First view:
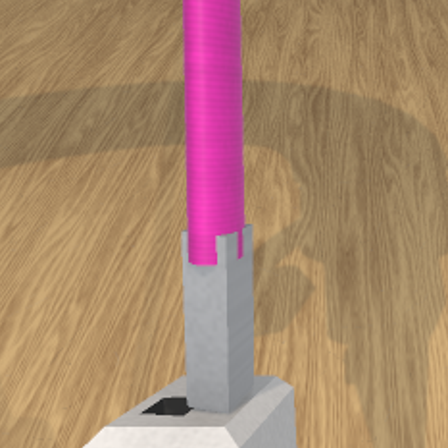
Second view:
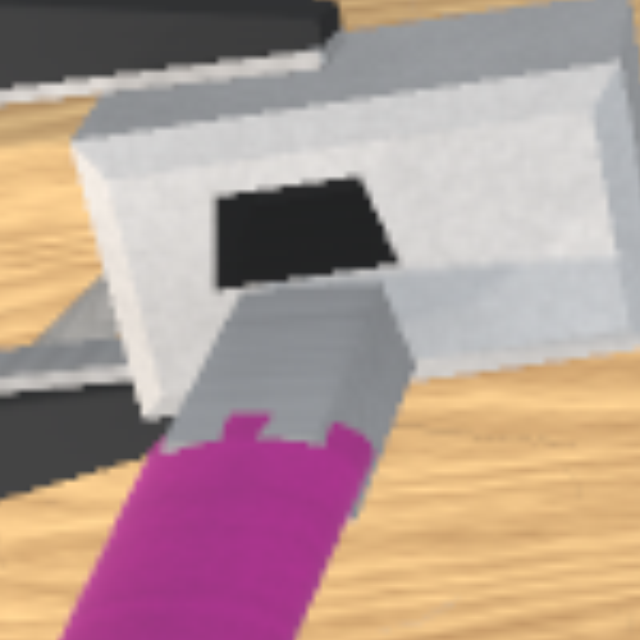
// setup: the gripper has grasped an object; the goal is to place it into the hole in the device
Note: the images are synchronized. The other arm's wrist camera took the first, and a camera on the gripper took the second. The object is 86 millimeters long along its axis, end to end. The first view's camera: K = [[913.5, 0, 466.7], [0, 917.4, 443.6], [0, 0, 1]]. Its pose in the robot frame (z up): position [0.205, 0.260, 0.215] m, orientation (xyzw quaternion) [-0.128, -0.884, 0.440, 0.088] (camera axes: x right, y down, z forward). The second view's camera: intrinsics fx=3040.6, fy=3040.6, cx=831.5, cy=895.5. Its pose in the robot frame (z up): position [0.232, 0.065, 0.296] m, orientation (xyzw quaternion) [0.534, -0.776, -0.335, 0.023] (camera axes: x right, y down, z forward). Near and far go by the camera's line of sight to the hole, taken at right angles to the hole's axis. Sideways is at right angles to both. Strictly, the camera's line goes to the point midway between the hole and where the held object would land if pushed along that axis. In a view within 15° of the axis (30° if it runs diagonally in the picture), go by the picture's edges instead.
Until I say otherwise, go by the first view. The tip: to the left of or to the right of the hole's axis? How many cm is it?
0.52 cm right
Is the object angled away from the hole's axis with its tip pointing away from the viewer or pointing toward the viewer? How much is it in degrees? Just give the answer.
6 degrees away
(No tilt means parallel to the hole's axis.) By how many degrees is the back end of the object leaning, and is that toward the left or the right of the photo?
3°, toward the right.
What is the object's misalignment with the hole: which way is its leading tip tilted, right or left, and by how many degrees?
Left, 3 degrees
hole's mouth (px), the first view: (174, 405)
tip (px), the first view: (220, 398)
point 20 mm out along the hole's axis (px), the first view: (159, 227)
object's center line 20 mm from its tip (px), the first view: (216, 222)
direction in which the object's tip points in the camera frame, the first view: [-0.08, 0.93, 0.36]
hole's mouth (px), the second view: (297, 232)
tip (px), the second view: (320, 326)
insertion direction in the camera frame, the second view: [-0.03, -0.49, 0.87]
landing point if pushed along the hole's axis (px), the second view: (322, 322)
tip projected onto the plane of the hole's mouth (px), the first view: (220, 404)
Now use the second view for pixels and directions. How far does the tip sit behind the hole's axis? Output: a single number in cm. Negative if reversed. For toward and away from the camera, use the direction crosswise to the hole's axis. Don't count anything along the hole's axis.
0.44
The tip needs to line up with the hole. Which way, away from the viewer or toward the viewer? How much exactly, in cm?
0.44 cm toward
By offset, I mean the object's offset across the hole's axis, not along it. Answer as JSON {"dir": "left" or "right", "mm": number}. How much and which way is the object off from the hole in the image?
{"dir": "right", "mm": 3.0}
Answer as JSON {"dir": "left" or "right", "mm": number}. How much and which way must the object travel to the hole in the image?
{"dir": "left", "mm": 3.0}
